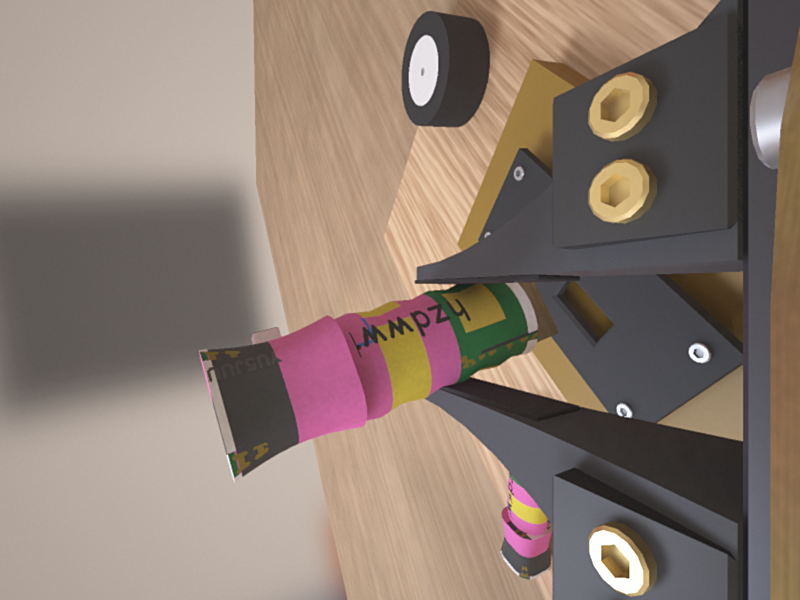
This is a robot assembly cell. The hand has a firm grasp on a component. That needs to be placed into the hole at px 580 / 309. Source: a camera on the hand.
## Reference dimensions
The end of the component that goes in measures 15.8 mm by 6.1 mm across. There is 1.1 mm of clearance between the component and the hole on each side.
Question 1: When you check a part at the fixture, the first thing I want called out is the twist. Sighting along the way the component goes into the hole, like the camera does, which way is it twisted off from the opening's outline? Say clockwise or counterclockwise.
clockwise

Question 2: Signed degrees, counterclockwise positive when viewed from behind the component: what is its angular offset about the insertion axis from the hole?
-24

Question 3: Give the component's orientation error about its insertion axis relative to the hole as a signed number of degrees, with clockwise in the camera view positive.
24°

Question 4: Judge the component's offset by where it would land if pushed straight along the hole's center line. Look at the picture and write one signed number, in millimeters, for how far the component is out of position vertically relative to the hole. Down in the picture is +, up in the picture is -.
-3.6 mm

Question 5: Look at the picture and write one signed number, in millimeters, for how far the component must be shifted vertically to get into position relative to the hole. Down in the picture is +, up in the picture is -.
+3.6 mm

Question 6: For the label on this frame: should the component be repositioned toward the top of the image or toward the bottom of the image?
Bottom

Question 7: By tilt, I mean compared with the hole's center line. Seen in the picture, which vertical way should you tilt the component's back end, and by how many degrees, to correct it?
Up, 6°

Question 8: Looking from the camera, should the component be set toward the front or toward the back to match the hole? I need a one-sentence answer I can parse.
It should be set toward the back.

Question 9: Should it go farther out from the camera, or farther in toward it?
Farther out from the camera, 11.0 mm.

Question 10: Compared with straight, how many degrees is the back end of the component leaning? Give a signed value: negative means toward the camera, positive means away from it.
-4°

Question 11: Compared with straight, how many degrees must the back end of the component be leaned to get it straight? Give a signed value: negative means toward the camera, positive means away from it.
+4°

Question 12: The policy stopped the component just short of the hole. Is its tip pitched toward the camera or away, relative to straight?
Its tip is pitched away from the camera.

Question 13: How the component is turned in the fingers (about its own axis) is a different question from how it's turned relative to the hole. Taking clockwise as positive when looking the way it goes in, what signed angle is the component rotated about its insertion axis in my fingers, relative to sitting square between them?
-21°

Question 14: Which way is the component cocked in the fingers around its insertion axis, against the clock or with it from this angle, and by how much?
Against the clock, 21°

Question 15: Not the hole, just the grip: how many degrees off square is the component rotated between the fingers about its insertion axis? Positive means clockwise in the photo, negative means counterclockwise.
-21°
